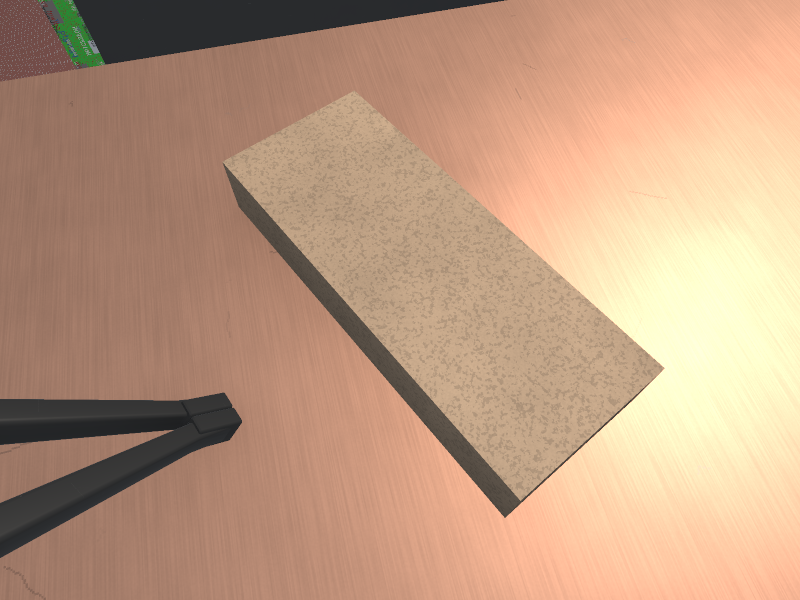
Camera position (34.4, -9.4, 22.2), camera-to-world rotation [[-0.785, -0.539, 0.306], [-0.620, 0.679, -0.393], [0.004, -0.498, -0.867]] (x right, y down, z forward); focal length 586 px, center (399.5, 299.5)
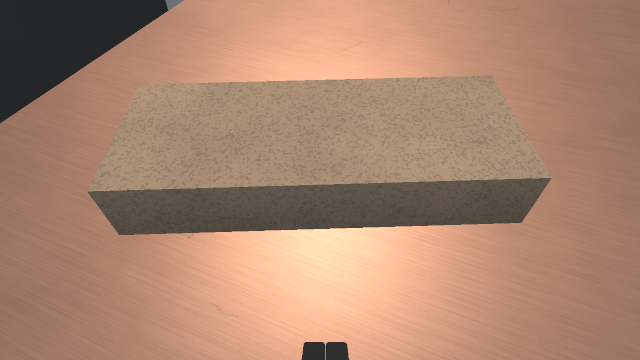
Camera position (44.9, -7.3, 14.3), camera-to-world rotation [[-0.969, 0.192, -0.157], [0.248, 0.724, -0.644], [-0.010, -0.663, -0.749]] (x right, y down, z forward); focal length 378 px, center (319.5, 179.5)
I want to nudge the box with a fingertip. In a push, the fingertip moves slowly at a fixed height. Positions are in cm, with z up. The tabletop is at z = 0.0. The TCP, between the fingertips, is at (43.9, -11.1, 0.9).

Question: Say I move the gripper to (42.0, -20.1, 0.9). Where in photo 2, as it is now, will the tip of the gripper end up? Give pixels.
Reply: (316, 161)

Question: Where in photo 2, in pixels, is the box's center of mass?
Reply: (319, 149)

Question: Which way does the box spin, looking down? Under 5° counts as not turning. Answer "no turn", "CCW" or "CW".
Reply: no turn

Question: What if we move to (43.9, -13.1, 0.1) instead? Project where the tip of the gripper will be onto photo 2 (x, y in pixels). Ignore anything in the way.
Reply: (311, 310)
